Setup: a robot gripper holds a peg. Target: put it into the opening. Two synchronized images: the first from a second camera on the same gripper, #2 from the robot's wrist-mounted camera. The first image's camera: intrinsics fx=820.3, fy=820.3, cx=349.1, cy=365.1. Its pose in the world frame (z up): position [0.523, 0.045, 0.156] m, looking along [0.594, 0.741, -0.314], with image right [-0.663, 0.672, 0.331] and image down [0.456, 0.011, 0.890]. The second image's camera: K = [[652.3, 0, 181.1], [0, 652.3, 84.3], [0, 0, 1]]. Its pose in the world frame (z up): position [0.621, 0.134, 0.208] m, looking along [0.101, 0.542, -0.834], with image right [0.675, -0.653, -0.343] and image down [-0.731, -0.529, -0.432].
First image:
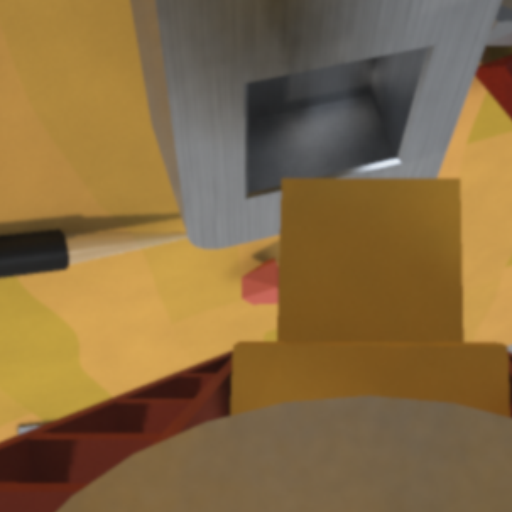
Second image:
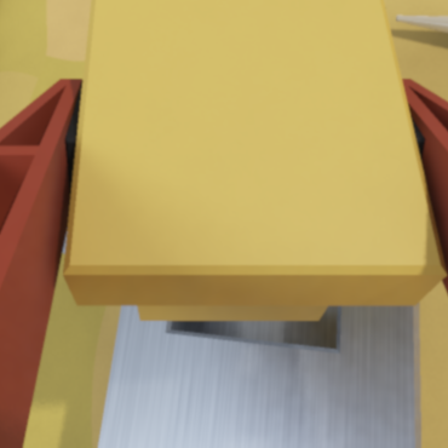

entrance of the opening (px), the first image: (332, 128)
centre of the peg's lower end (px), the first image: (370, 213)
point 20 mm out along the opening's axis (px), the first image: (359, 195)
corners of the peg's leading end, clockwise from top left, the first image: (281, 178), (460, 178), (444, 242), (296, 241)
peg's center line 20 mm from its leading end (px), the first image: (370, 295)
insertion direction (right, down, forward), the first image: [-0.33, -0.89, 0.31]
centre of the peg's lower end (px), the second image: (225, 235)
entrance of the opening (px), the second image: (255, 252)
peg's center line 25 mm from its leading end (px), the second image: (233, 187)
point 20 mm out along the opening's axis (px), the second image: (234, 233)
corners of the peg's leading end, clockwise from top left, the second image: (145, 161), (300, 161), (318, 320), (139, 320)
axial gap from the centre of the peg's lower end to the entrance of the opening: 26.4 mm
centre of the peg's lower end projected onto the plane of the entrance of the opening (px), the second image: (254, 259)
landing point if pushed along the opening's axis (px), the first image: (333, 123)
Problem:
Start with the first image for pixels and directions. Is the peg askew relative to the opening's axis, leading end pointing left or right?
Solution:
right
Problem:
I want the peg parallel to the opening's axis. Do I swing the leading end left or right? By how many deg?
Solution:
left, 20.9 degrees
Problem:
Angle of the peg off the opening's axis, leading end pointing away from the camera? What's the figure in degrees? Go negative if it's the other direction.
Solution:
-3.4
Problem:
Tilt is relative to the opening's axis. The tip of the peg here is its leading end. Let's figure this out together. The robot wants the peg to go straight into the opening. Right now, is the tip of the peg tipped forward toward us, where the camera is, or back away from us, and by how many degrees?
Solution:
Forward toward us, 3.4 degrees.
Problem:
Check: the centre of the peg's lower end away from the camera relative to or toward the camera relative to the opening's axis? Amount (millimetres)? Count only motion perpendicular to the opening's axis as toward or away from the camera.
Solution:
toward, 1.8 mm
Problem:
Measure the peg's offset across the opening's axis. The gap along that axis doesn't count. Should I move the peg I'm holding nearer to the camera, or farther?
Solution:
I should move it farther.
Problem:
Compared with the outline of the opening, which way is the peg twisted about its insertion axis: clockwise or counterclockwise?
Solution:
It's twisted counterclockwise.
